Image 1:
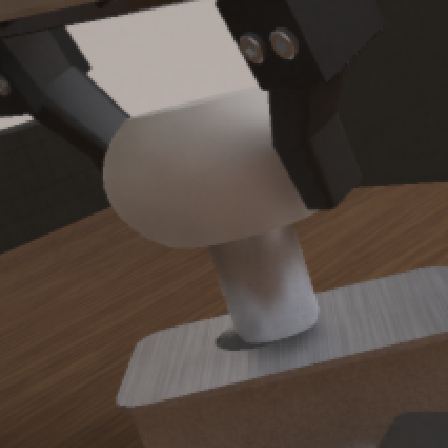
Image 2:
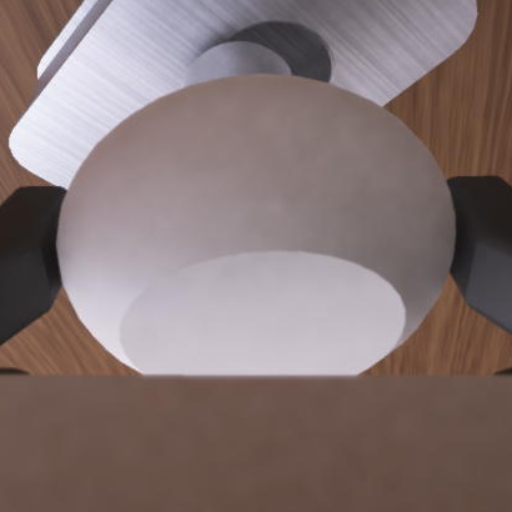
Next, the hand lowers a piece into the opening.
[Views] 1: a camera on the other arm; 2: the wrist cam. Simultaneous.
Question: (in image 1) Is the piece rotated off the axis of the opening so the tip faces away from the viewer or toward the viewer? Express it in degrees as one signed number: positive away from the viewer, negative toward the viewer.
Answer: -3.9
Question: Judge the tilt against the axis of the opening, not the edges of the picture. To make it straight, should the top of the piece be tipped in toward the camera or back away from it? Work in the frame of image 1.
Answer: It should be tipped 3.9 degrees in toward the camera.
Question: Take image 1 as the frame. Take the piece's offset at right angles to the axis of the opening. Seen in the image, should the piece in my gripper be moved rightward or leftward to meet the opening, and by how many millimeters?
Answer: Leftward, 4.8 mm
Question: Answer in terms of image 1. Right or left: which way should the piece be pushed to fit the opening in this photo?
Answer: It should be pushed to the left.
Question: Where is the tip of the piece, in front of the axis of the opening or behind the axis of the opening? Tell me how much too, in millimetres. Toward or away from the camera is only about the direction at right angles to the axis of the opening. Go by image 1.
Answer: in front, 4.9 mm
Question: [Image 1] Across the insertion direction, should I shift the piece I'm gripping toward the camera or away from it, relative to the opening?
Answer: I should shift it away from the camera.
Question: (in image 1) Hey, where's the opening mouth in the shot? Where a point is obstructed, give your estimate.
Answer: (260, 331)
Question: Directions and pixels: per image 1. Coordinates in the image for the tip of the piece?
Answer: (280, 328)
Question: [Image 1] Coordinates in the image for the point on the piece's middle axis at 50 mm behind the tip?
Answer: (213, 118)
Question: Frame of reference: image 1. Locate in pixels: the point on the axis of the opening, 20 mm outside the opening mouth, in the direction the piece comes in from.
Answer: (236, 254)
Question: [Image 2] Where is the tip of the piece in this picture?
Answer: (236, 85)
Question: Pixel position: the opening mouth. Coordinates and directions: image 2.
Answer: (273, 78)
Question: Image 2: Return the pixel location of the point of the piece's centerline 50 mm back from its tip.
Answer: (258, 311)
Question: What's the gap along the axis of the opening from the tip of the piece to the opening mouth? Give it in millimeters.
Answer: 0.8 mm
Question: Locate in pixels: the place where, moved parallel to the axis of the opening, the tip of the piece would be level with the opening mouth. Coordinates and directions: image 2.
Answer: (236, 82)
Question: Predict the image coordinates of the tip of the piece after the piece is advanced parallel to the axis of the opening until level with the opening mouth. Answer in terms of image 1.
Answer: (281, 331)
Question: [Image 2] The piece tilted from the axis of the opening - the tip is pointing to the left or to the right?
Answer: left
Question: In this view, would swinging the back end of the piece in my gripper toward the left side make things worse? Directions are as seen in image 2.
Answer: No
